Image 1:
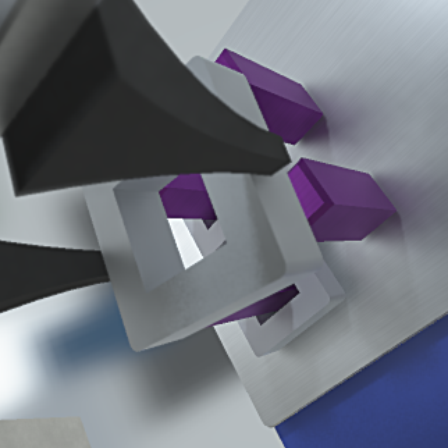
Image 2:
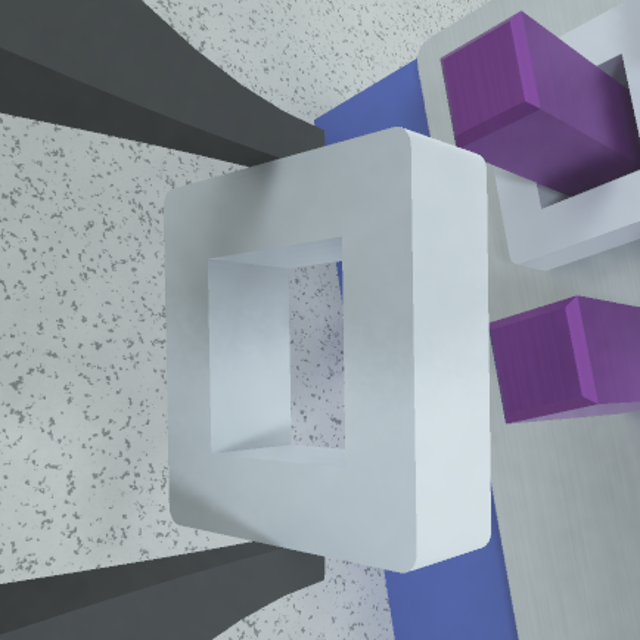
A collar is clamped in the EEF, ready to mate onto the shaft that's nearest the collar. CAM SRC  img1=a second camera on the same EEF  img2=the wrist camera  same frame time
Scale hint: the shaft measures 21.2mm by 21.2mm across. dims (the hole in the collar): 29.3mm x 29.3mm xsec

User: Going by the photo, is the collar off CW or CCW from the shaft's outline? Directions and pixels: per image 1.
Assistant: It's off 12° CW.

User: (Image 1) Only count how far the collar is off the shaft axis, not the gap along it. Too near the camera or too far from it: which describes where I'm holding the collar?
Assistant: Too near the camera.

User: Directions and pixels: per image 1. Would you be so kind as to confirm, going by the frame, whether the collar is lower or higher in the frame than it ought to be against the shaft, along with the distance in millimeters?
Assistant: Lower, 6.1 mm

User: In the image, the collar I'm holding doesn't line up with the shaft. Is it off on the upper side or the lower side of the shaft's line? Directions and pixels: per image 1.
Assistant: lower

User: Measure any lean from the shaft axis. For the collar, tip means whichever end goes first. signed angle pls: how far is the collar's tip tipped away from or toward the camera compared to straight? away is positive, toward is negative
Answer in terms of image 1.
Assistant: +2°

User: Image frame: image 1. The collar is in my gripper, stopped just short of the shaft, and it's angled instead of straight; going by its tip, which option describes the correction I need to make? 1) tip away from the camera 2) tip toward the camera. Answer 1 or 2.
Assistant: 2
